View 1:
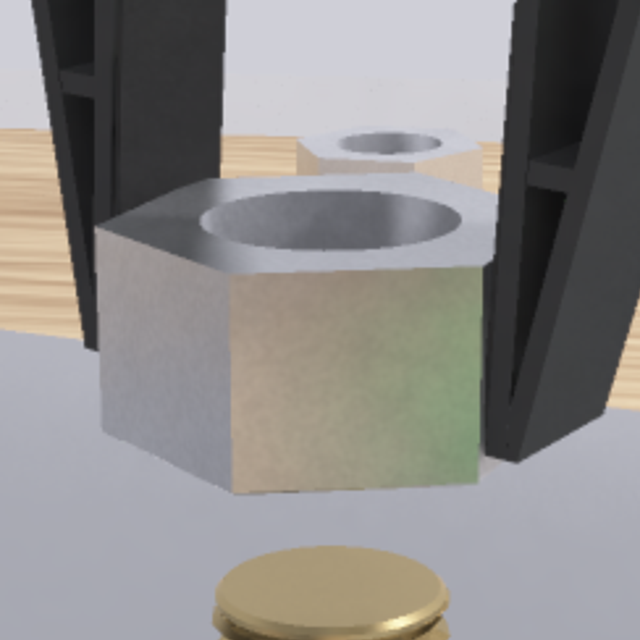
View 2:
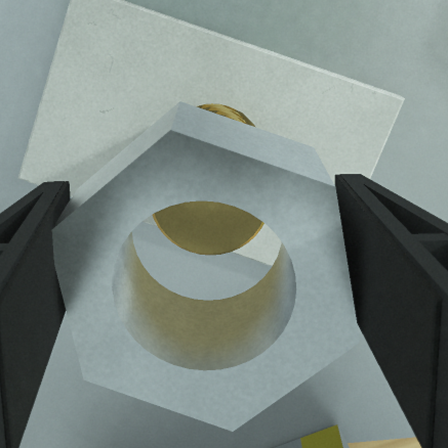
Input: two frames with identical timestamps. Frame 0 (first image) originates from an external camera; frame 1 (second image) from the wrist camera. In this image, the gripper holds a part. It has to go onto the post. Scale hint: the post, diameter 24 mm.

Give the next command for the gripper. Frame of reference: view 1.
It's lined up and straight, so slide it straight on.
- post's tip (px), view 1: x=330, y=584
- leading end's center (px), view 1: x=330, y=424
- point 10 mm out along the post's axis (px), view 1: x=330, y=489
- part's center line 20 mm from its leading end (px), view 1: x=330, y=223
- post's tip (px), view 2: x=209, y=199
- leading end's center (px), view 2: x=206, y=231
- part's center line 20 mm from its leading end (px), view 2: x=203, y=286
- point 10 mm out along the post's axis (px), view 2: x=207, y=218
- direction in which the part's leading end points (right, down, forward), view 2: [0.08, -0.22, 0.97]
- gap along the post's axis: 17 mm
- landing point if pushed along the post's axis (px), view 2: x=208, y=198
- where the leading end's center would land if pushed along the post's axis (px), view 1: x=331, y=583

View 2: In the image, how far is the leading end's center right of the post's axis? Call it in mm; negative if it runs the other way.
0
